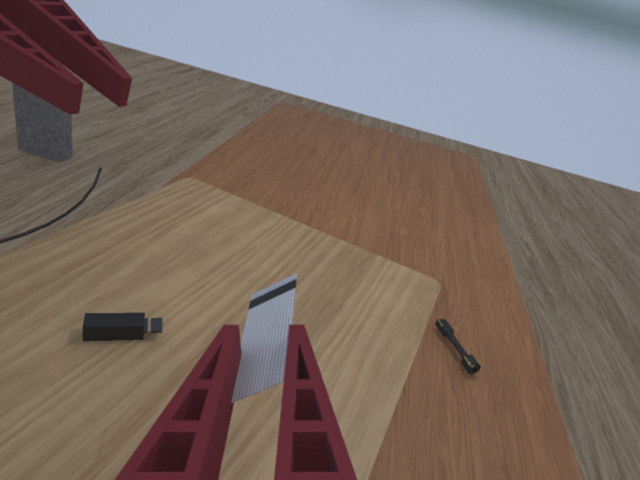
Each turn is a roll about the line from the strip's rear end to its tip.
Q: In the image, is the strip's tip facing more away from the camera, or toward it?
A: Away
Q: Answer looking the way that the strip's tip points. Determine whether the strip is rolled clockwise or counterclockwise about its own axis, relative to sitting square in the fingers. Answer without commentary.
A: Counterclockwise
